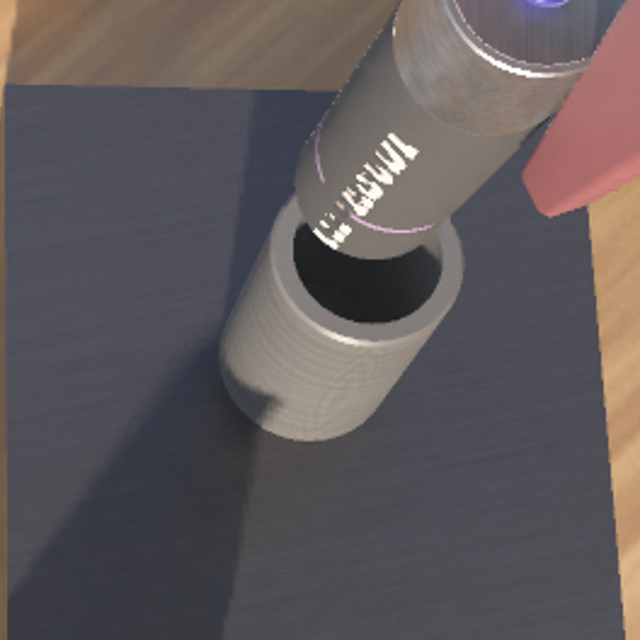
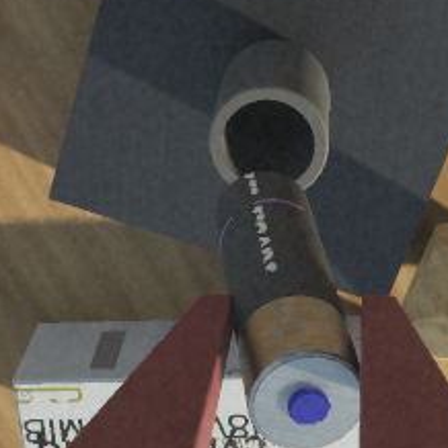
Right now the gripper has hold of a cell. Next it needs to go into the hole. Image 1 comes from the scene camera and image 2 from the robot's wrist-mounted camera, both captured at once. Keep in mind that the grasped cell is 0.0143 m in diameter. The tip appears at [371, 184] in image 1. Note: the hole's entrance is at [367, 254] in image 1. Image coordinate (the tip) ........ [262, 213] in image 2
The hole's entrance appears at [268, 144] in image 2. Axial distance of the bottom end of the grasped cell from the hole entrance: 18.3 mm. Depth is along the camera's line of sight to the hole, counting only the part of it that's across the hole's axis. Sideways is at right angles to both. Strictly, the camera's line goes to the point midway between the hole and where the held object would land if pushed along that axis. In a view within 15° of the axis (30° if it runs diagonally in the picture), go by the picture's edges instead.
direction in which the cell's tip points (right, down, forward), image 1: [0.01, 0.10, 1.00]
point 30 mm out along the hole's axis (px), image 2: [258, 215]
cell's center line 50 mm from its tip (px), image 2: [308, 403]
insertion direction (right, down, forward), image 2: [-0.03, -0.46, 0.89]
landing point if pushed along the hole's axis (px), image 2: [268, 171]
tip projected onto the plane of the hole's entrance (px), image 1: [325, 266]
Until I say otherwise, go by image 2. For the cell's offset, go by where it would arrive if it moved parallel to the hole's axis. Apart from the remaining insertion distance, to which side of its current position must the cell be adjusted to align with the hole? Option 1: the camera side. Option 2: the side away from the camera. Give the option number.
1
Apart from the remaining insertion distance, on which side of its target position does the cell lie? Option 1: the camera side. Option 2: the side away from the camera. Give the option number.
2
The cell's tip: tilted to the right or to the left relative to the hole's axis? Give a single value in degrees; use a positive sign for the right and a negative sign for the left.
-9.5
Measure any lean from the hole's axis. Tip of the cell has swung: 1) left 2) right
1
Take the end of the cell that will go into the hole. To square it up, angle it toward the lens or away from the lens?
Away from the lens
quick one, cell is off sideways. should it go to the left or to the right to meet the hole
to the left
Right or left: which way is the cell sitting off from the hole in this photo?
right
